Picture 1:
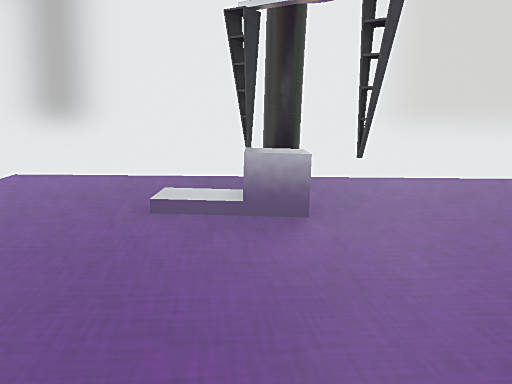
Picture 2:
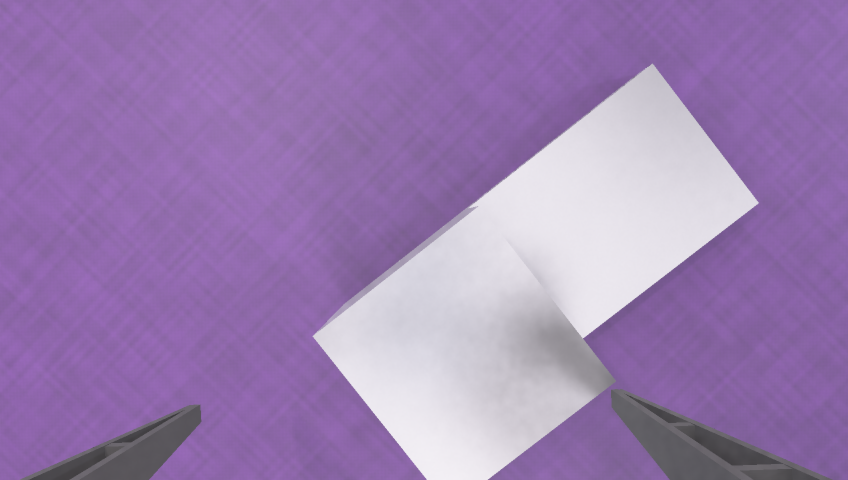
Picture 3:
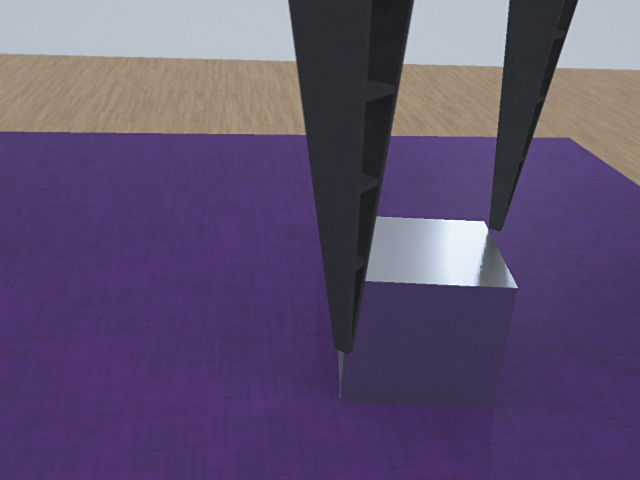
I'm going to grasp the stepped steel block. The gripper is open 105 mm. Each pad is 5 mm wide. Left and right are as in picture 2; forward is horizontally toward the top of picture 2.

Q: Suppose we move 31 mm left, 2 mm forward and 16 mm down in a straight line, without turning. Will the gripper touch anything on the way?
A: Yes
